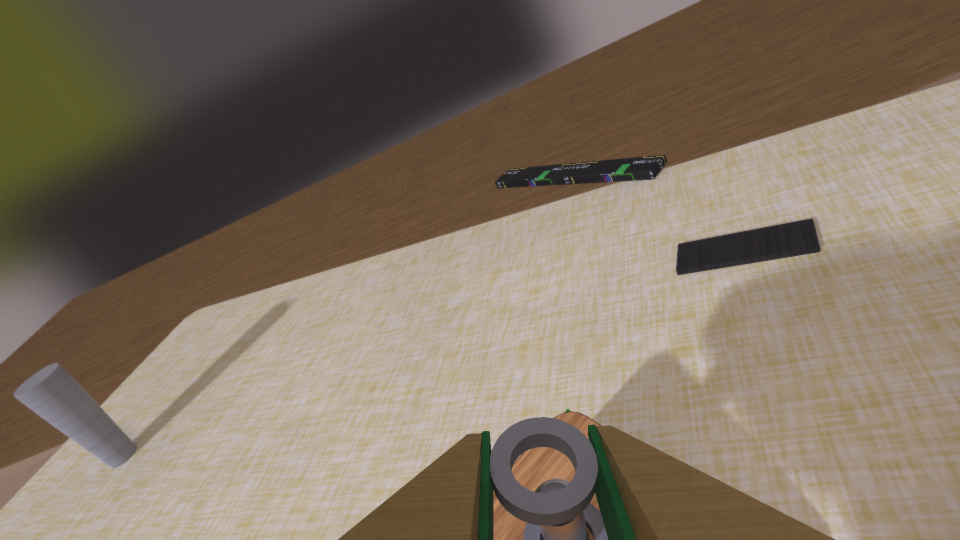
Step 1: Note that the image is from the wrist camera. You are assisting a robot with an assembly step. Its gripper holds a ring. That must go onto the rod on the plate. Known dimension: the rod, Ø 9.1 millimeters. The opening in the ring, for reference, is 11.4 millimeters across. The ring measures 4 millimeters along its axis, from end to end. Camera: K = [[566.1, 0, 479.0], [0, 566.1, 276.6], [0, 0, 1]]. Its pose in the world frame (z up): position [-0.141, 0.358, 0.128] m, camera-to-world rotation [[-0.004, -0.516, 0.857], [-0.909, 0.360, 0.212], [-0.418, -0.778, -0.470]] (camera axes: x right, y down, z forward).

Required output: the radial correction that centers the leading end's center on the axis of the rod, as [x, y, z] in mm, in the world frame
[-0.9, -1.0, -0.4]

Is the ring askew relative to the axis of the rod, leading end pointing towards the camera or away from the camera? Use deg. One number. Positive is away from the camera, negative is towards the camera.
-3

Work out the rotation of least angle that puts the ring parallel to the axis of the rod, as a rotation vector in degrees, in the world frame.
[-8, -3, -3]

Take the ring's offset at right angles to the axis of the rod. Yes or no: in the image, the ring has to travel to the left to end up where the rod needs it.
No

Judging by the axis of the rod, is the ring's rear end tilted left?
No

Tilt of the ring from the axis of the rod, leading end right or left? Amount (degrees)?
8° left

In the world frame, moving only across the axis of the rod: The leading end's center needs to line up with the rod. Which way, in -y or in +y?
-y

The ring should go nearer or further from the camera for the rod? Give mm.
Nearer, 1.1 mm.

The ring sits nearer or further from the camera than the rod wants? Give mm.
Further, 1.1 mm.

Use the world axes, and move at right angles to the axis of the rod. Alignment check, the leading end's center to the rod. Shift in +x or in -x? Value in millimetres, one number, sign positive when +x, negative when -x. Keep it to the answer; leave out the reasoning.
-0.9
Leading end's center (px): [543, 475]
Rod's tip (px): [555, 498]
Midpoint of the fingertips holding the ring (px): [539, 452]
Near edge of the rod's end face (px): [560, 515]
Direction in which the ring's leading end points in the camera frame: [0.08, 0.76, 0.64]
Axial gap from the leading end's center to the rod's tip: 8.0 mm
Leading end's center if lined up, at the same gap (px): [550, 479]
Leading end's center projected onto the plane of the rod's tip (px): [549, 494]
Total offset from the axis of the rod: 1.4 mm
